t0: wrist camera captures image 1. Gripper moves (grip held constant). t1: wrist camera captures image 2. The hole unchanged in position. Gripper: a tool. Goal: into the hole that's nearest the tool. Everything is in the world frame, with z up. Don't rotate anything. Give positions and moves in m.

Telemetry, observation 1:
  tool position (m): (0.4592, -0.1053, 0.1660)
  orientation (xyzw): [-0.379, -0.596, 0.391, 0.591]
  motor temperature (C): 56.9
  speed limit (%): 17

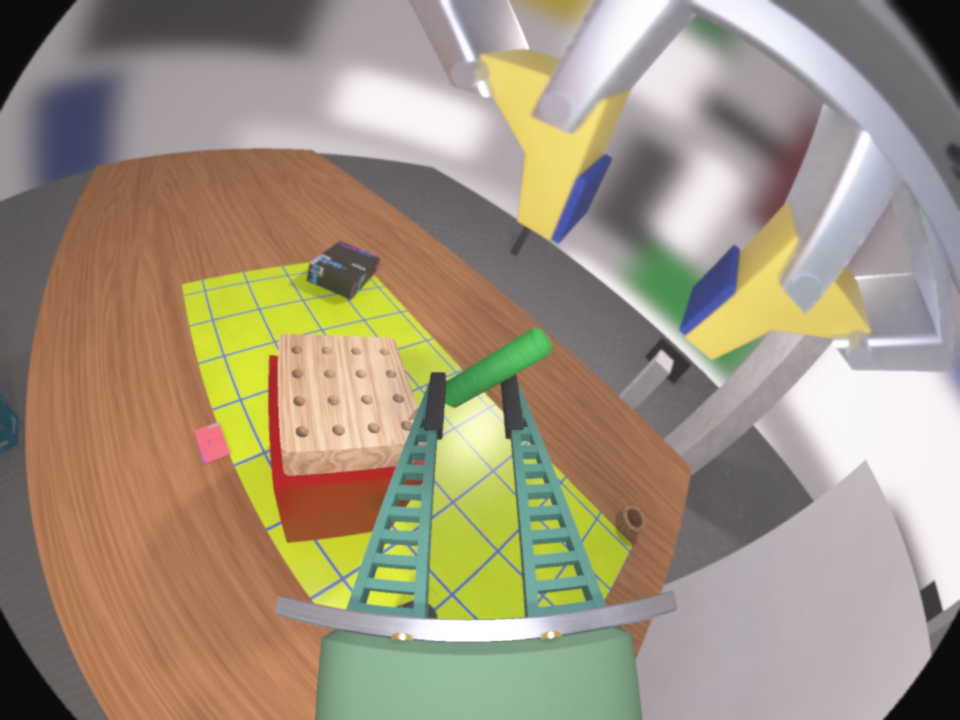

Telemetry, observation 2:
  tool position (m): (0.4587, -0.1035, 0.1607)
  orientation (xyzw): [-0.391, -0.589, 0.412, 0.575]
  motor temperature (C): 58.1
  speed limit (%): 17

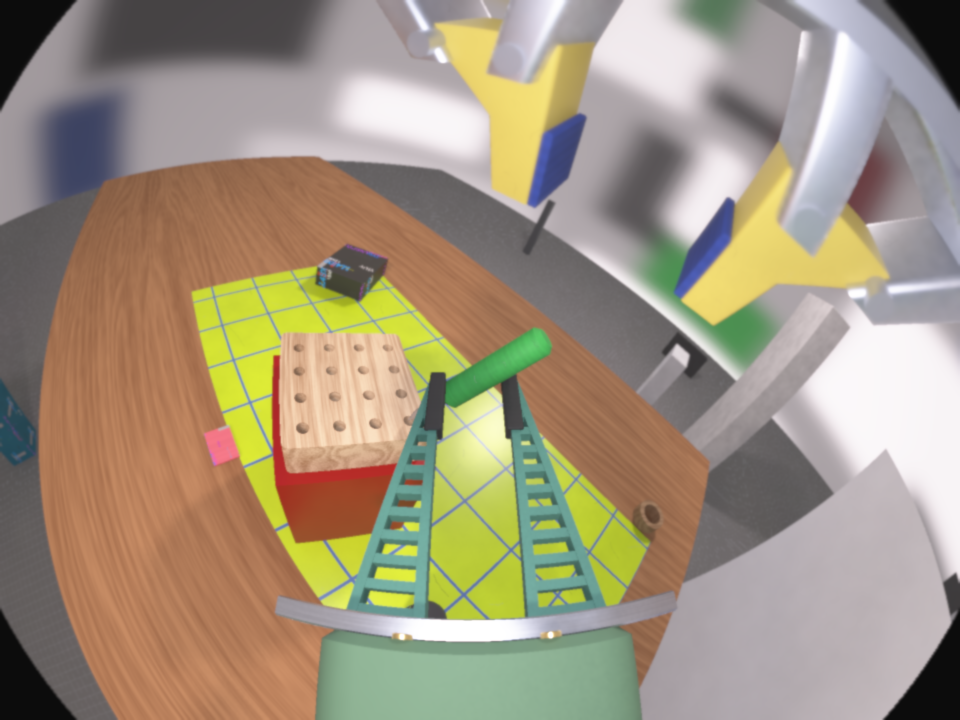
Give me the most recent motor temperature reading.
58.1 C

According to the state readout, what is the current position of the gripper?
(0.4587, -0.1035, 0.1607)

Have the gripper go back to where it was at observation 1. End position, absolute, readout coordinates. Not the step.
(0.4592, -0.1053, 0.1660)
